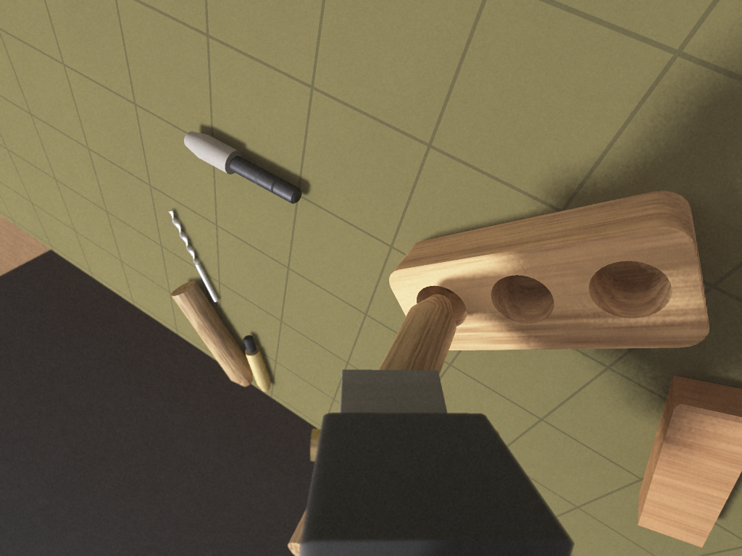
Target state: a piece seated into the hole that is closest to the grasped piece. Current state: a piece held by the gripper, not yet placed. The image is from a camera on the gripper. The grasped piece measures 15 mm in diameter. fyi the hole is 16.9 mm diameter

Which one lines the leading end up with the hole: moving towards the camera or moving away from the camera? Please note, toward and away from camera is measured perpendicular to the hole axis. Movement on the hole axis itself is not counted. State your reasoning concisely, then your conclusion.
Leading end at [440, 303], hole at [440, 307]
Gap along the axis ≈ 1.7 mm
Pushed straight in, it lands at [441, 299]
Its miss has a component of 7.0 px towards the camera
Scale that way ≈ 2.24 px/mm
Offset = 7.0 / 2.24 = 3.1 mm
Final answer: away

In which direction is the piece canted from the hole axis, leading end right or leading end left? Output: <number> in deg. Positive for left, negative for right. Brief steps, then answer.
Leading end at [440, 303]
20 mm back along its center line: [419, 349]
If it were straight, that would be at [414, 346]
The difference has a component of 5.5 px right
At about 3.66 px/mm, that's 5.5 / 3.66 = 1.5 mm
Its back end leans asin(1.5 / 20) = 4° that way, so its leading end points left
Final answer: 4
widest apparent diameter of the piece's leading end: 23 px
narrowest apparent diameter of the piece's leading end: 16 px
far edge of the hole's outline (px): [432, 322]
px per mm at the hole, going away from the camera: 2.2
